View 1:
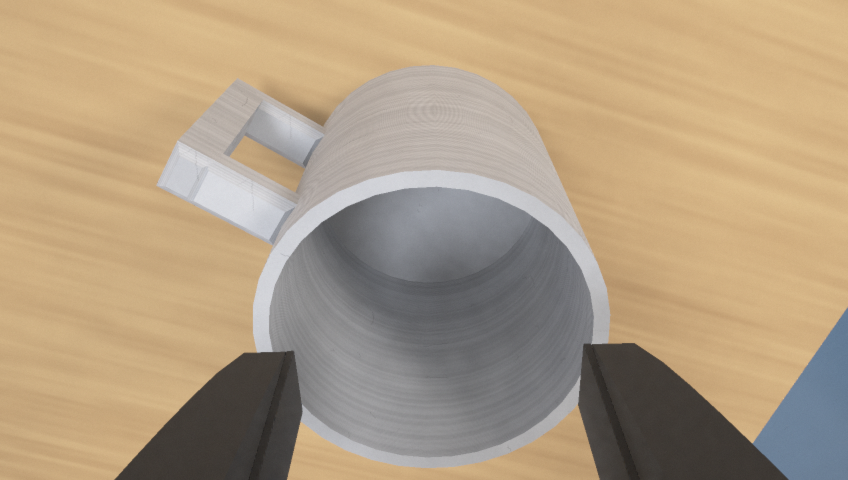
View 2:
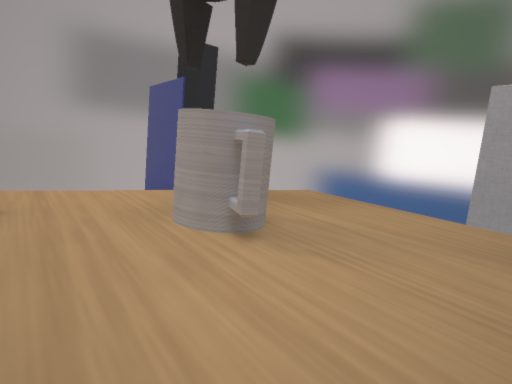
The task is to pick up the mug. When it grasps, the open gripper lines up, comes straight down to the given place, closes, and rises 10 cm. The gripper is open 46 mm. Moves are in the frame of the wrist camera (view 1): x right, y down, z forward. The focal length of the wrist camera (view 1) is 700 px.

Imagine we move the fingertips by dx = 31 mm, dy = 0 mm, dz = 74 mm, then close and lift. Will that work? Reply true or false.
true
